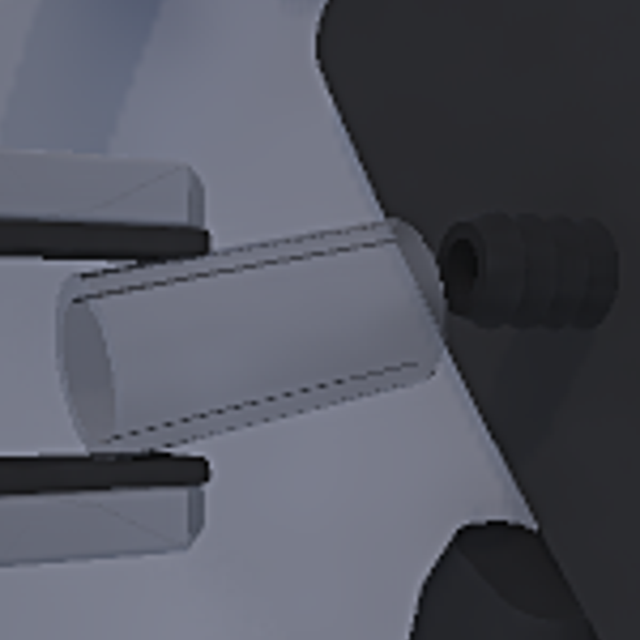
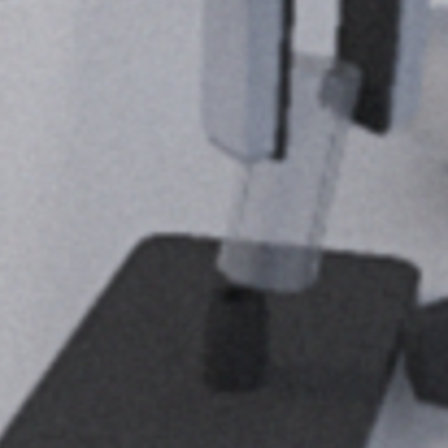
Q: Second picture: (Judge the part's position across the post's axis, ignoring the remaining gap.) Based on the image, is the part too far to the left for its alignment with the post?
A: No
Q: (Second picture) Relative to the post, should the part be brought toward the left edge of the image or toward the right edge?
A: It should be brought toward the left edge.
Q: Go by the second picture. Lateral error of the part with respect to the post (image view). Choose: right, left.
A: Right
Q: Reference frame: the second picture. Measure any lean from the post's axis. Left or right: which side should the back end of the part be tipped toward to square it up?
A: Left
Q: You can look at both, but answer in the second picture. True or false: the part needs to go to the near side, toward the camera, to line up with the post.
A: False
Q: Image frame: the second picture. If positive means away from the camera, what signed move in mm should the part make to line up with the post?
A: +0.8 mm
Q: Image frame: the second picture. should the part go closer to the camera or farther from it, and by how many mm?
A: farther from the camera, 0.8 mm
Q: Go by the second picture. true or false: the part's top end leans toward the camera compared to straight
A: false
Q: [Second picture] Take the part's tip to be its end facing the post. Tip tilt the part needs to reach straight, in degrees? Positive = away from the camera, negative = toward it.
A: +6°
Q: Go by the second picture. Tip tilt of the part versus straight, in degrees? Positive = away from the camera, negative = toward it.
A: -6°
